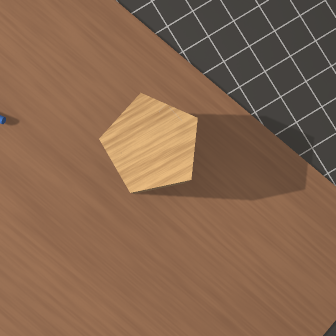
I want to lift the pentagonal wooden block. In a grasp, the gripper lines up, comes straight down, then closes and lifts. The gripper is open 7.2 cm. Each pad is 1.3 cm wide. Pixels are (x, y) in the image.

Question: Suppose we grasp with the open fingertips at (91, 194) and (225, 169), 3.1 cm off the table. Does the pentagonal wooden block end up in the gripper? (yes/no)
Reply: yes
